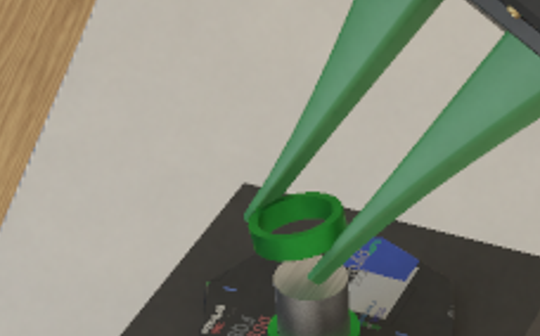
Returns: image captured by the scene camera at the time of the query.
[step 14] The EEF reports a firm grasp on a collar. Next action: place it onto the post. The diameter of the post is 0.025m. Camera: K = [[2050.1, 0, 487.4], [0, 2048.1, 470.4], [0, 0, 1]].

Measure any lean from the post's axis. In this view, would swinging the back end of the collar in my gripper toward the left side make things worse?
Yes
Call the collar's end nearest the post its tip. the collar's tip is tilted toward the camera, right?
yes
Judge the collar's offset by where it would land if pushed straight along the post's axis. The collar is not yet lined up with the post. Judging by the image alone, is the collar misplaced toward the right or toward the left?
Toward the left
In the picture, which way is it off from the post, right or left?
left
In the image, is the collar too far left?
Yes
